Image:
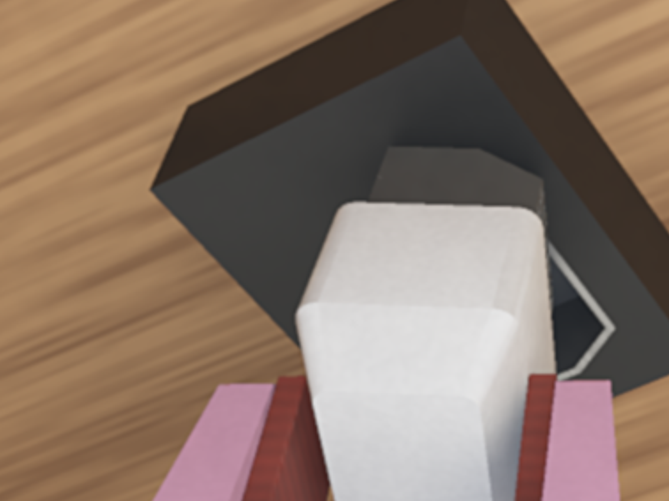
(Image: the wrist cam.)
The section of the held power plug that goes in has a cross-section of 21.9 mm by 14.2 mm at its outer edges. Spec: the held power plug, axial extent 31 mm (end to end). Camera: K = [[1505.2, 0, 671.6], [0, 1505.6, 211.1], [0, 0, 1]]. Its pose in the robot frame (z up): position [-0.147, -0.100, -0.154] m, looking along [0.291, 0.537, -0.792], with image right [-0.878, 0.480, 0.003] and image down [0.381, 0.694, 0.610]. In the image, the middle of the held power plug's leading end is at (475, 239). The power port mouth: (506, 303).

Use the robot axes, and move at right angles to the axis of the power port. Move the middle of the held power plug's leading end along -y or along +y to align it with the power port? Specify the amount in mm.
+y, 8.8 mm
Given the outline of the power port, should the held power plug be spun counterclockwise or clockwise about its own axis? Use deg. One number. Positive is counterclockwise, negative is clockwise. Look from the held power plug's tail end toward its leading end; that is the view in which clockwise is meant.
28
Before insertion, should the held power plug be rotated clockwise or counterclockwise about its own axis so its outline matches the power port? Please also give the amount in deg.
Counterclockwise, 28 degrees
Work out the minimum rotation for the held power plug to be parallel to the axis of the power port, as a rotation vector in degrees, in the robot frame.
[-2, -4, 0]
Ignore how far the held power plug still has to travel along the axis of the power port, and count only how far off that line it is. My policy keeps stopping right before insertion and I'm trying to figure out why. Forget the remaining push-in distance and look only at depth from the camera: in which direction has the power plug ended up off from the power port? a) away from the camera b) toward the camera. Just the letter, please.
b
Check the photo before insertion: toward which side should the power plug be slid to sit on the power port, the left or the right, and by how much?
The right, 3.8 mm
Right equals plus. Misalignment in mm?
-3.8 mm
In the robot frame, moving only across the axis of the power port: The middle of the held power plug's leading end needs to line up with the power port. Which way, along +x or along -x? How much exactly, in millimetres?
+x, 2.2 mm
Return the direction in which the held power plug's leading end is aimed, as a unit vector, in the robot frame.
[-0.06, 0.03, -1.00]
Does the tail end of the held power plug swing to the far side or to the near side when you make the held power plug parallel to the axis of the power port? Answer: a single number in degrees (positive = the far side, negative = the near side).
-1
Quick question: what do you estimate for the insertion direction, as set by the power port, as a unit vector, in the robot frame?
[0.00, 0.00, -1.00]
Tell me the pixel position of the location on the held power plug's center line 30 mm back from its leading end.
(412, 469)
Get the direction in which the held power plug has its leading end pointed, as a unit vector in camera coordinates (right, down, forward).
[0.07, -0.61, 0.79]
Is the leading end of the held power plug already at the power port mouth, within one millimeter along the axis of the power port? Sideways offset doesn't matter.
Yes
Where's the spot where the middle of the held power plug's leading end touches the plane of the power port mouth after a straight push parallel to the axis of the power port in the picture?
(476, 234)
